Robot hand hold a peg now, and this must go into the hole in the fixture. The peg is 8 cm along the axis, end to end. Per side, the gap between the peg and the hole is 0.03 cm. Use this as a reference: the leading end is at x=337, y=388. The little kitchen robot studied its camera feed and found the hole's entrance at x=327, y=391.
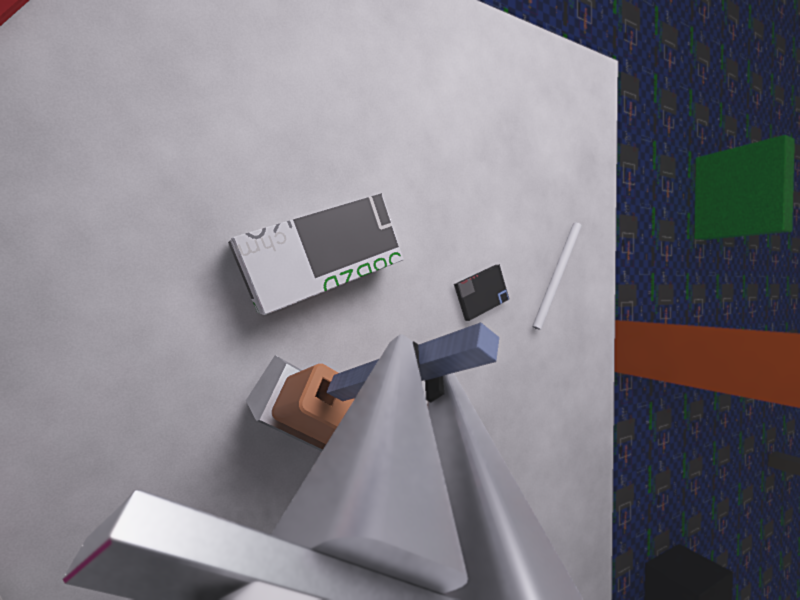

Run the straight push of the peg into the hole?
Yes. It's lined up and straight, so push it straight in.

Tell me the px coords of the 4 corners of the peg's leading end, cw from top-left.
x=333, y=374, x=348, y=383, x=342, y=401, x=326, y=392

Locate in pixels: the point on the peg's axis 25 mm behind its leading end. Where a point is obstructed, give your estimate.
x=372, y=377

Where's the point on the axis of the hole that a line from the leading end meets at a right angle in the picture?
x=337, y=388

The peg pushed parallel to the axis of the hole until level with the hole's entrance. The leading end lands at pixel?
x=327, y=391

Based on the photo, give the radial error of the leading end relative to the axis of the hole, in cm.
0.02
